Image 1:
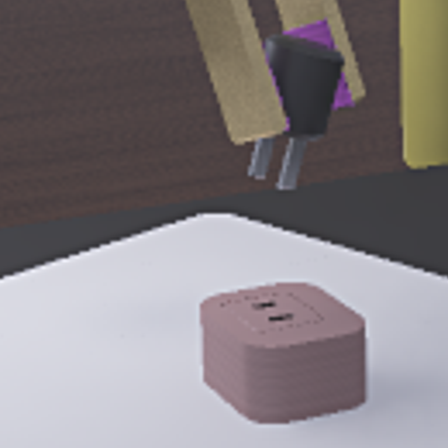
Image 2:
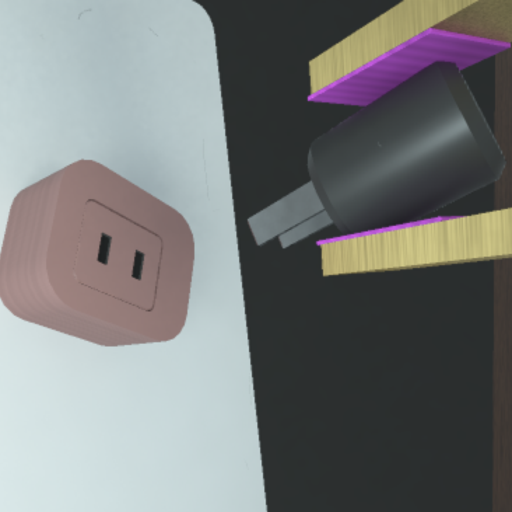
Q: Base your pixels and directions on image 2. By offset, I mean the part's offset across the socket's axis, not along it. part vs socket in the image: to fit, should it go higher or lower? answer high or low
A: high

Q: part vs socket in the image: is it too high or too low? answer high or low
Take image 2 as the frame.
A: low

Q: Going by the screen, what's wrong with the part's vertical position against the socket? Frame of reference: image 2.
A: It's low

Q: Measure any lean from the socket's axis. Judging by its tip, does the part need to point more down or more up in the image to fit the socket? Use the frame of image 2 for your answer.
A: up

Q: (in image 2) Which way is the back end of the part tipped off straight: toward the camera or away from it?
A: The back end is tipped away from the camera.

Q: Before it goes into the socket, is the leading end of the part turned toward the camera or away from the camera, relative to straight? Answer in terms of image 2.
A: toward

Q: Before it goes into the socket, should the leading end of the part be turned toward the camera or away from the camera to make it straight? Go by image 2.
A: away

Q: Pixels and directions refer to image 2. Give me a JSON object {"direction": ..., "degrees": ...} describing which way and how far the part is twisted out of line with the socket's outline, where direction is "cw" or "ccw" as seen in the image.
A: {"direction": "ccw", "degrees": 21.5}

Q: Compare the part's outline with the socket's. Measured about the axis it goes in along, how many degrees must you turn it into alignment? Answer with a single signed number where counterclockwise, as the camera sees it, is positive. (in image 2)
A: -21.5 degrees

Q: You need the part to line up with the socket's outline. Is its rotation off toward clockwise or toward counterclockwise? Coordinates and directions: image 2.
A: It's off toward counterclockwise.

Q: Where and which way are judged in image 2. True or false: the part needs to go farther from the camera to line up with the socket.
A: False

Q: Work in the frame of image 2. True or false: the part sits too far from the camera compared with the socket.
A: True

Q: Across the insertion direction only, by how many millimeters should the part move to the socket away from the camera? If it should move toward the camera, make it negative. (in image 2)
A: -3 mm
